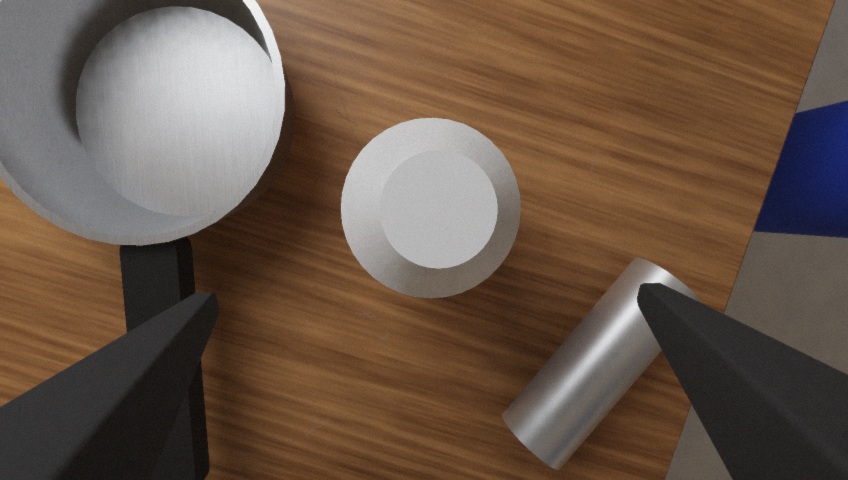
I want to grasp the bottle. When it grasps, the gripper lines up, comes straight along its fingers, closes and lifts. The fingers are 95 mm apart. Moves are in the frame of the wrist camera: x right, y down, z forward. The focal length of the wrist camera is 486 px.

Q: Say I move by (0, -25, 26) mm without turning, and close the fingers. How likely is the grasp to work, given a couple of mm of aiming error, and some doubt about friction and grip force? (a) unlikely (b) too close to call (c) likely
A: c

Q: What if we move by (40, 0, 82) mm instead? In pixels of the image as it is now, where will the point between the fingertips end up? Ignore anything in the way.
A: (529, 272)

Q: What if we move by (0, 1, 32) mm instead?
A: (429, 288)

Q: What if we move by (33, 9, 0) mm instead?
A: (576, 335)

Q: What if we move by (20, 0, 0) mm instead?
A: (520, 296)

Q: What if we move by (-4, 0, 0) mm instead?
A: (414, 296)

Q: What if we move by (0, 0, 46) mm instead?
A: (430, 279)

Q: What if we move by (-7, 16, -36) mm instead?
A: (388, 425)
